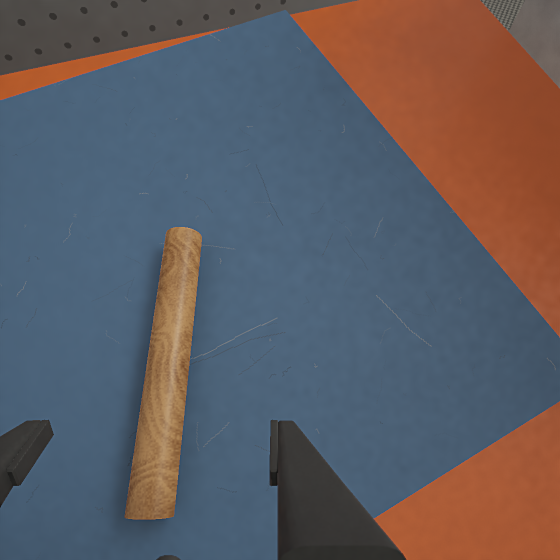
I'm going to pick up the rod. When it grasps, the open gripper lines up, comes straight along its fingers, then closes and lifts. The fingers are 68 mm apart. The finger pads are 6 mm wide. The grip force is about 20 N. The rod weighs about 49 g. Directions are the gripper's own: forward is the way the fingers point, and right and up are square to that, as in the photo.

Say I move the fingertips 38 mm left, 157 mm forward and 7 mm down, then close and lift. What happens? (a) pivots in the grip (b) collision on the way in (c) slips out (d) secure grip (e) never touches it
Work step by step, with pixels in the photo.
Open fingertips: [118, 257] and [218, 257]
Their height above the table: 14 mm
Way in: clear.
The fingers overlap it by 20 mm from their tips.
Width at the pads: 24 mm
Once gripped, the pads press on it head-on.
Weight: about 49 g
Center of mass: [169, 355]
The pads can hold that.
Answer: d
